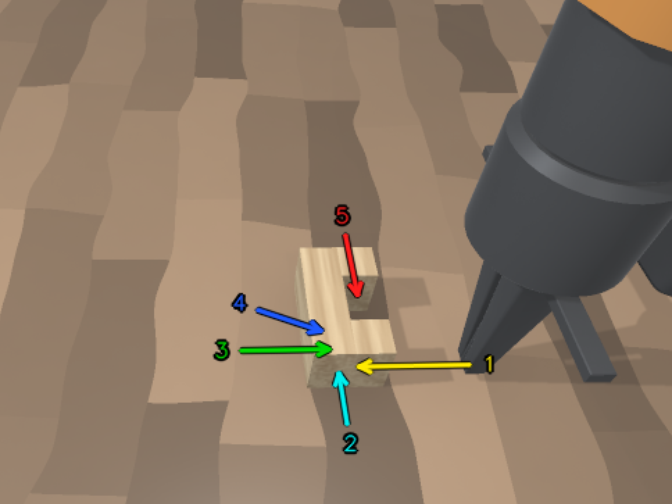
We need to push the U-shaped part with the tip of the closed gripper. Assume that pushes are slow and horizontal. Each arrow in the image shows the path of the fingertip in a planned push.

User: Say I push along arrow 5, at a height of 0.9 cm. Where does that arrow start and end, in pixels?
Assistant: From (345, 235) to (357, 295)

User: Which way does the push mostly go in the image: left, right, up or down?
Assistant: down

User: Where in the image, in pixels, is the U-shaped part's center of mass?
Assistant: (335, 315)

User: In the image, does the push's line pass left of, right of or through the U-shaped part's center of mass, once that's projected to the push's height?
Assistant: Right of it

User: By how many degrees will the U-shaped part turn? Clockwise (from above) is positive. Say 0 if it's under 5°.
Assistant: 11
